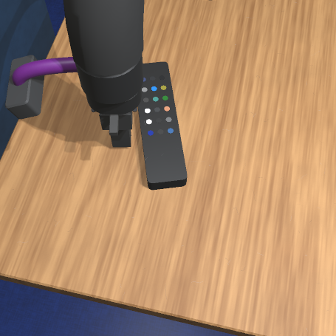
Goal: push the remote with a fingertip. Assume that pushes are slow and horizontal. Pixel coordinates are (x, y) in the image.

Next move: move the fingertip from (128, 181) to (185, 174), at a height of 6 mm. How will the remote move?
It slides, and turns counterclockwise by about 30° (seen from above).
